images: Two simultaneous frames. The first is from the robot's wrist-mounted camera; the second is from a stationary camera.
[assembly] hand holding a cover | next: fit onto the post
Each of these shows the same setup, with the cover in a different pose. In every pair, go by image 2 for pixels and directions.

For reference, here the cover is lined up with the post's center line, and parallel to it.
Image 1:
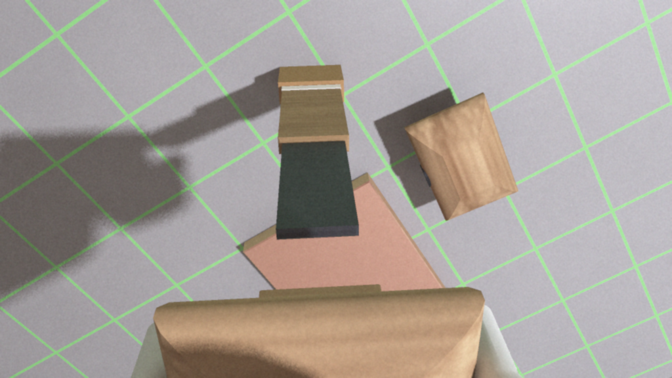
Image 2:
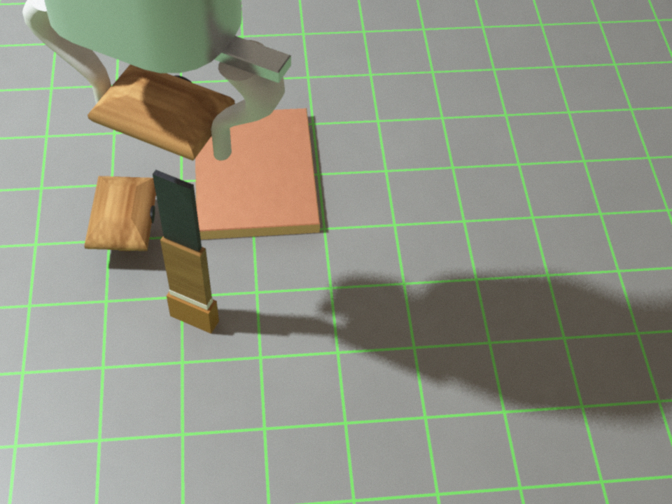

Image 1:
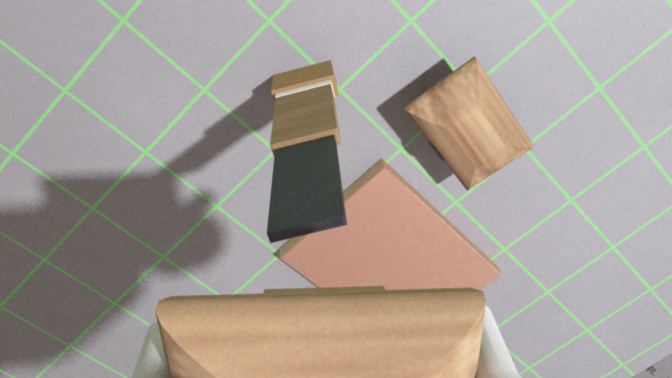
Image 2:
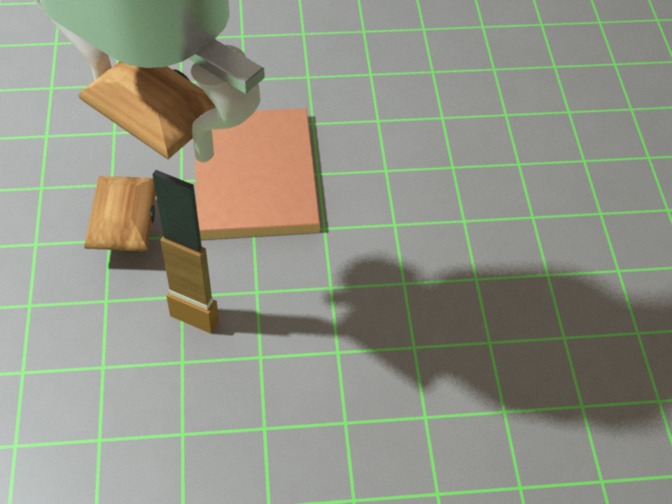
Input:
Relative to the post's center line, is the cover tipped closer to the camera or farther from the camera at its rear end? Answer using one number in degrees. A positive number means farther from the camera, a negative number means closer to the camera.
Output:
-2

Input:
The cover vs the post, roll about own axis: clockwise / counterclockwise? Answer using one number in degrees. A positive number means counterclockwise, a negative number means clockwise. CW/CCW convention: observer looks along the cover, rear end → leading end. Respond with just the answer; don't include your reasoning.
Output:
-13

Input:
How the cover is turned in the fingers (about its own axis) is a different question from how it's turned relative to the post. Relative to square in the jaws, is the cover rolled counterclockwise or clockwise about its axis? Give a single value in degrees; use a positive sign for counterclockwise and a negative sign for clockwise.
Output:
0

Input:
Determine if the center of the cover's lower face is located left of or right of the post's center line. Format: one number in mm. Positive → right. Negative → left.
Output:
-3.6

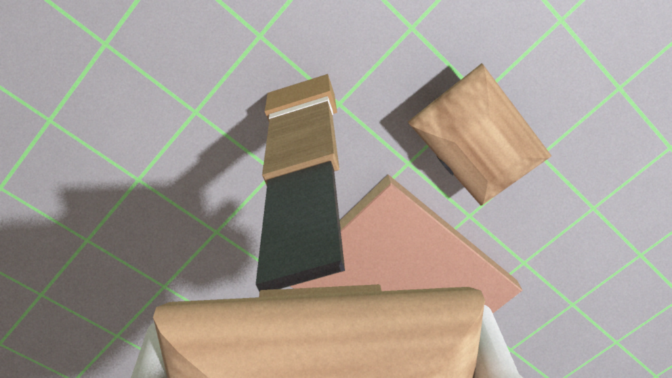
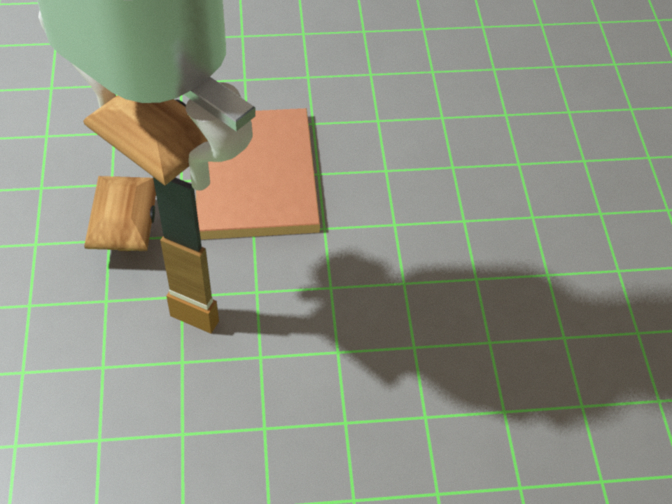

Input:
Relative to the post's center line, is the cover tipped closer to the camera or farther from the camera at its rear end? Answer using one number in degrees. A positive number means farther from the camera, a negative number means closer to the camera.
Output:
0

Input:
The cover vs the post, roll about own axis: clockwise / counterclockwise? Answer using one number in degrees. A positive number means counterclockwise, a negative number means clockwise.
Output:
-16

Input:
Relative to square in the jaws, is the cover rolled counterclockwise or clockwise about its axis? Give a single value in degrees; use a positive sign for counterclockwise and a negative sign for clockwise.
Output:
0

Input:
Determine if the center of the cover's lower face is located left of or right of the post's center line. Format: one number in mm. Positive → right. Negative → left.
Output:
-4.9
